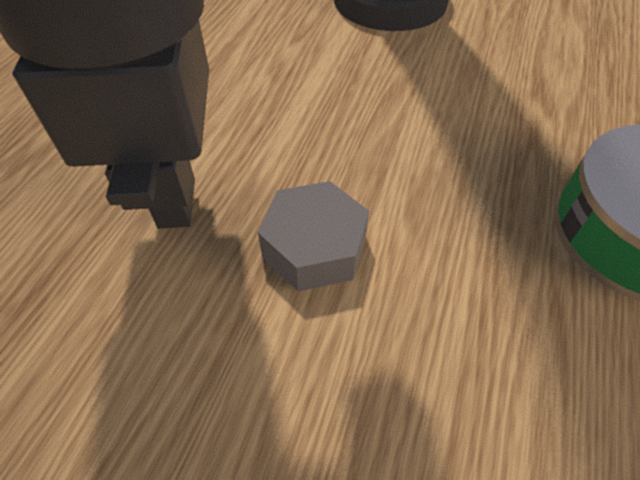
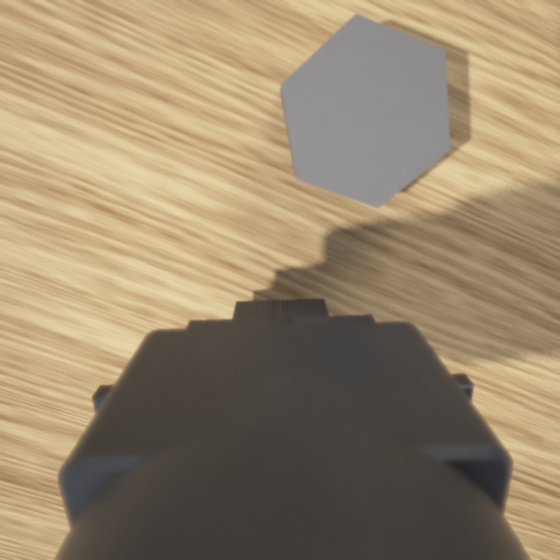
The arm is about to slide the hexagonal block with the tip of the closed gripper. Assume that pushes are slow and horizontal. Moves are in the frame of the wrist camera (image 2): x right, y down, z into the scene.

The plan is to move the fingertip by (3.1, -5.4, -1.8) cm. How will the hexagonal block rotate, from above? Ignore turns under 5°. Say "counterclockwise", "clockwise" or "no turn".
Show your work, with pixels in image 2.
The push goes from (280, 319) to (374, 161).
In image 2, it goes mostly up.
The center of mass is at (360, 119).
The push's line passes right of the center of mass.
Pushing up, right of the center of mass, turns it counterclockwise.
Answer: counterclockwise

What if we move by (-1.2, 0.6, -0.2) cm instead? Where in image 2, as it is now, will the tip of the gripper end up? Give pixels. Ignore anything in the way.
(248, 336)
